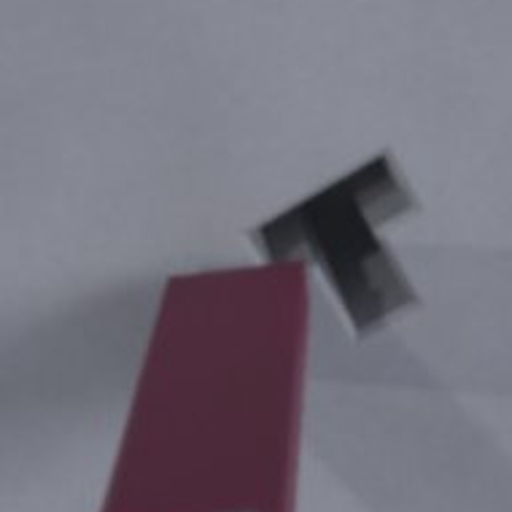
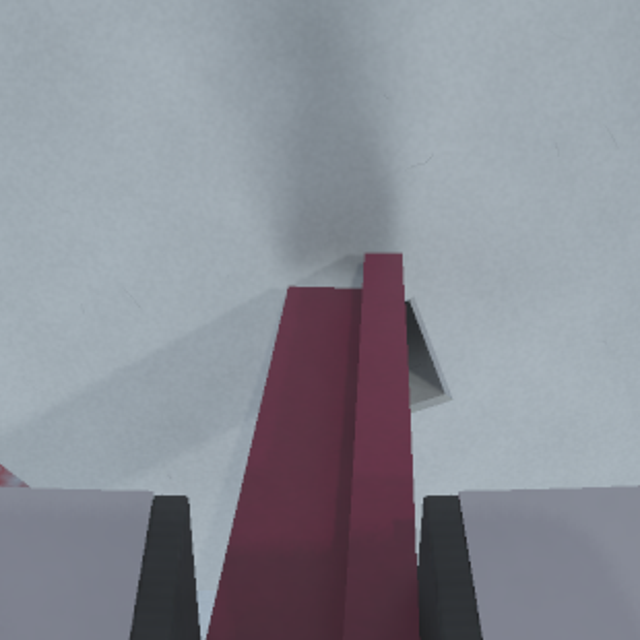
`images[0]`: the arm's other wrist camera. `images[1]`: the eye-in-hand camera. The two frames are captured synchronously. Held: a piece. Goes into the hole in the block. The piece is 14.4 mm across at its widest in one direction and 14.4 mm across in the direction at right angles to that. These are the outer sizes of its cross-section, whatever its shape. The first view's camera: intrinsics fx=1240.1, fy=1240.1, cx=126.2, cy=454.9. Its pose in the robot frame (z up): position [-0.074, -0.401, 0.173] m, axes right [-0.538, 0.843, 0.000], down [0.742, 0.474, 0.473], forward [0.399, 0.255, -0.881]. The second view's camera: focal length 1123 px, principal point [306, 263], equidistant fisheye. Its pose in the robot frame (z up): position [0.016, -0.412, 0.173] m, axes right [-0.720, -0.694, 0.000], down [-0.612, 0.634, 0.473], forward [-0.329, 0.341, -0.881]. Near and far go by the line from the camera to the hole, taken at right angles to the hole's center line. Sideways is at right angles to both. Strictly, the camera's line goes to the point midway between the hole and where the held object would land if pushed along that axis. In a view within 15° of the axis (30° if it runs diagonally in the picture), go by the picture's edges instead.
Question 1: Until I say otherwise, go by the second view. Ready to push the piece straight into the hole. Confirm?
Not yet. Swing the piece's tail end 3° to the right and 10° away from the viewer, pivoting on its tip. Turn it 21° anticlockwise, as seen from its tail end. Shift the piece 3.0 mm to the right and 12.8 mm away from the viewer. Then slide it straight in.
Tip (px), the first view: [245, 328]
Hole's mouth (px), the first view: [351, 259]
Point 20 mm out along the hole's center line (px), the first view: [385, 330]
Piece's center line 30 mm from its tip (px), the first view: [220, 487]
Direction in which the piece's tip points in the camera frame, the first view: [0.15, -0.55, 0.82]
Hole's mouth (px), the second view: [371, 369]
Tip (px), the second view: [344, 305]
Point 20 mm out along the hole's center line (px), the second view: [379, 460]
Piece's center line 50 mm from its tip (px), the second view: [325, 506]
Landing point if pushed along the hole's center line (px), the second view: [343, 290]
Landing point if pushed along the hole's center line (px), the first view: [242, 315]
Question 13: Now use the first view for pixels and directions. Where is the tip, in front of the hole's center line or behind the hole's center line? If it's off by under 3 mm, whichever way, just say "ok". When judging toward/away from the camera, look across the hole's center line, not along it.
ok
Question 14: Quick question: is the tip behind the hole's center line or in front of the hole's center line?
Behind
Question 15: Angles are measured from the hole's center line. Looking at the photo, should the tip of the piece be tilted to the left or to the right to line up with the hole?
To the left.
